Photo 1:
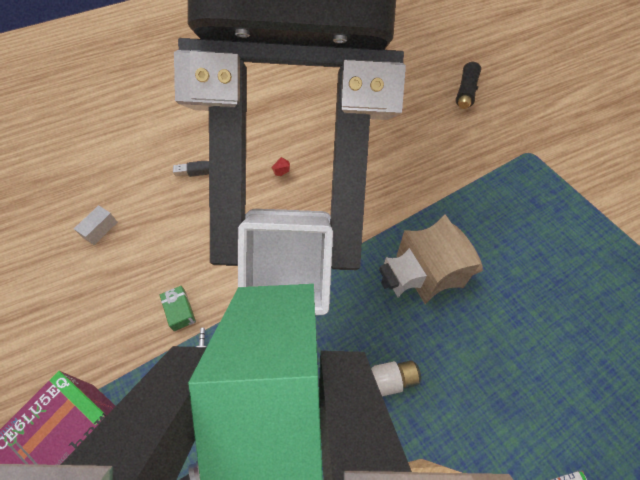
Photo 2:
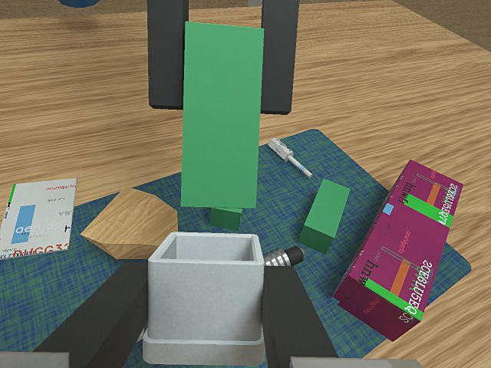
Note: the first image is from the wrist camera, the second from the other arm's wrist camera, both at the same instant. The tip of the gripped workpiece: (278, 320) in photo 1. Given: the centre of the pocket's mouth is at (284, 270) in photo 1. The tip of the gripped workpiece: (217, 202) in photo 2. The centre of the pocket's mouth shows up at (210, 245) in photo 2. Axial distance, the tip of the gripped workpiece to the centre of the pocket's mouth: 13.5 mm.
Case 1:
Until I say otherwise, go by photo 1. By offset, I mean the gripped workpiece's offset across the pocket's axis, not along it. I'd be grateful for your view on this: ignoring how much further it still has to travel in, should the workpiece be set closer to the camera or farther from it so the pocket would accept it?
closer
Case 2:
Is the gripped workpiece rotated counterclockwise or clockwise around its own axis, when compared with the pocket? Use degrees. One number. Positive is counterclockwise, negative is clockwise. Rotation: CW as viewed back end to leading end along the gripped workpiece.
+5
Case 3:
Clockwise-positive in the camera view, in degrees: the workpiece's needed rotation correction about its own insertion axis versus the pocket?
5°
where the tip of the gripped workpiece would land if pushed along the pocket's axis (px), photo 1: (280, 307)
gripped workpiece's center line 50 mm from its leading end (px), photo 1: (264, 397)
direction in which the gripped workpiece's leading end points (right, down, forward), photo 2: [-0.04, 1.00, 0.09]
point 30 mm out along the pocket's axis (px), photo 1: (280, 294)
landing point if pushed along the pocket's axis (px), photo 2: (216, 234)
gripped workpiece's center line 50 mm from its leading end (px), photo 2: (222, 78)
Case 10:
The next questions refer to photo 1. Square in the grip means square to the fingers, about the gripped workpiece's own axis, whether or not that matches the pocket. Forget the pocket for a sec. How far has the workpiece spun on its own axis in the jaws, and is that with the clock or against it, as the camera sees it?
5 degrees against the clock
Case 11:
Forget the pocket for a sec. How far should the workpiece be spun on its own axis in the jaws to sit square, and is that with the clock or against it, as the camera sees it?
5 degrees with the clock
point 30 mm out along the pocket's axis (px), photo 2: (212, 163)
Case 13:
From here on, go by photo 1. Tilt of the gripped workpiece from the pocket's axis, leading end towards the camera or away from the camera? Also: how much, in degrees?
towards, 1°
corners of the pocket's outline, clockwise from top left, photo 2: (176, 233), (250, 235), (254, 260), (158, 257)
